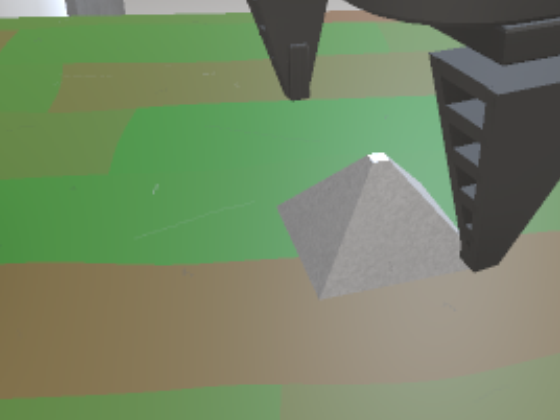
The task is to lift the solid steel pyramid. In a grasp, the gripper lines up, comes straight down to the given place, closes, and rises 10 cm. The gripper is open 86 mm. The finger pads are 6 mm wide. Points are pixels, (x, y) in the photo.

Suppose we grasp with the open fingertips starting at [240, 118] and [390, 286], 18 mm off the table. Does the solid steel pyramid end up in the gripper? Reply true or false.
false
